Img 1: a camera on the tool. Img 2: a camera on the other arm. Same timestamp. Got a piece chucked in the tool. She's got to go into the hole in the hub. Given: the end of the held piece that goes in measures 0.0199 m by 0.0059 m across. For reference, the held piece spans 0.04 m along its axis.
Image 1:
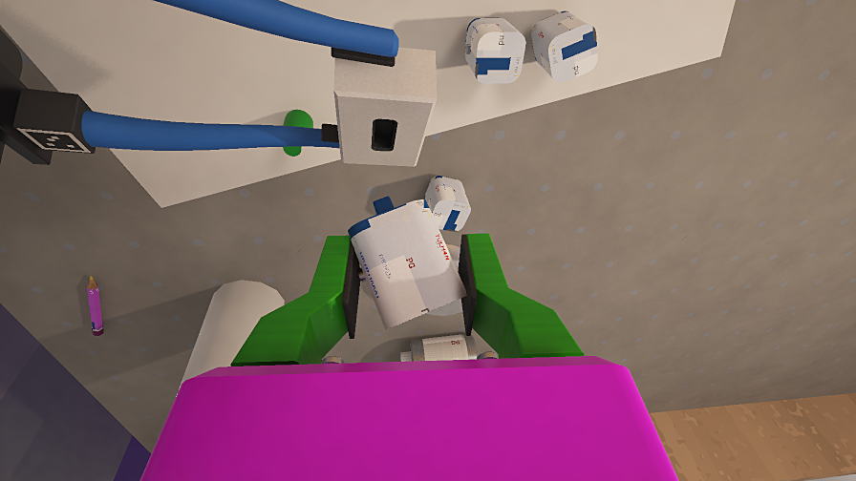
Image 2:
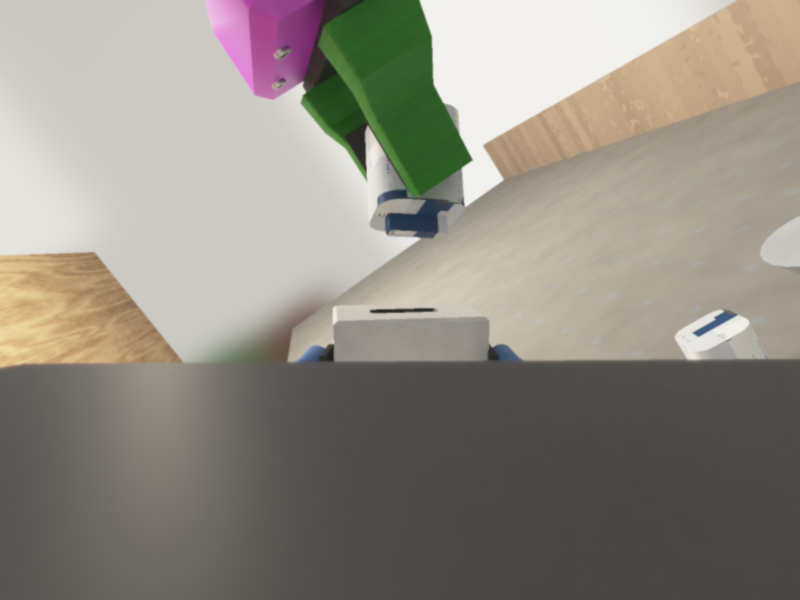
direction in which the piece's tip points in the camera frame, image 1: [-0.39, -0.91, 0.17]
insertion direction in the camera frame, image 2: [0.01, 0.99, 0.15]
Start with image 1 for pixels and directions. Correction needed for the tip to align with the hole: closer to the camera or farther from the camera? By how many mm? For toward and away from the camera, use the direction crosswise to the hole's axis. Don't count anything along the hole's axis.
4.4 mm closer
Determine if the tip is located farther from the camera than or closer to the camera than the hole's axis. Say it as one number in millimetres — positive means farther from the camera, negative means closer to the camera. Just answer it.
4.4
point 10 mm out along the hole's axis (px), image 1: (383, 162)
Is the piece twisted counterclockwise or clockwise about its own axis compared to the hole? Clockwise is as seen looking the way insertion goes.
counterclockwise
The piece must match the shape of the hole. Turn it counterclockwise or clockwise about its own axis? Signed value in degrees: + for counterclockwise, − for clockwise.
-7
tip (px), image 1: (382, 206)
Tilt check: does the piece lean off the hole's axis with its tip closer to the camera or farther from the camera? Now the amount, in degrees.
2° closer
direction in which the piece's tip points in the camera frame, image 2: [0.04, 0.97, -0.23]
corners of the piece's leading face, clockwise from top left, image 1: (372, 201), (388, 195), (391, 211), (376, 216)
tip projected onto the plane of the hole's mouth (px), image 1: (382, 142)
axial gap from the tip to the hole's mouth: 24.9 mm
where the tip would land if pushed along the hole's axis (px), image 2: (416, 310)
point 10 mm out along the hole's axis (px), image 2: (403, 280)
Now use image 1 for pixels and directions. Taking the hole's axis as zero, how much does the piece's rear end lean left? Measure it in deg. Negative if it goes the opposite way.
-22
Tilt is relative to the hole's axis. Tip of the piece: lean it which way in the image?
Right
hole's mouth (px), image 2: (403, 310)
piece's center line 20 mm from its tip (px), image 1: (404, 259)
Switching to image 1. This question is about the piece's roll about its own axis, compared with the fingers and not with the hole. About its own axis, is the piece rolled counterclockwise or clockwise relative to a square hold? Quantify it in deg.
1° clockwise
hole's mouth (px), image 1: (383, 136)
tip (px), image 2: (416, 234)
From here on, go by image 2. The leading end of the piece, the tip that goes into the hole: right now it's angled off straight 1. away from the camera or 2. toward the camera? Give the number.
2
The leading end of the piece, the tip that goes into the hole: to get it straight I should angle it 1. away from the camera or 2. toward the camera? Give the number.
1
